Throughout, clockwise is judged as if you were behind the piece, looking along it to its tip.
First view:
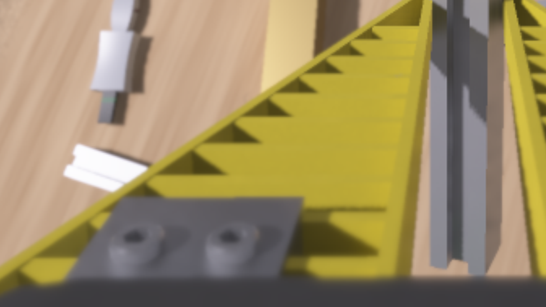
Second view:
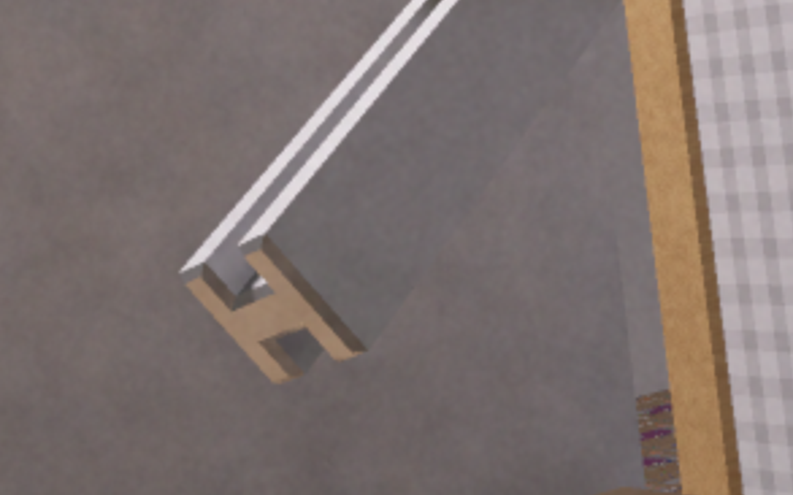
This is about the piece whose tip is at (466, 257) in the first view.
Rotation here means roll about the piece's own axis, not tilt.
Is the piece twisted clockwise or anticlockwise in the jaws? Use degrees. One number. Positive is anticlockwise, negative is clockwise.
-19
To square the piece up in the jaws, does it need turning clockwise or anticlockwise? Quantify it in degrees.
19° anticlockwise
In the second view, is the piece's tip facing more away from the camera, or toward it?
Toward
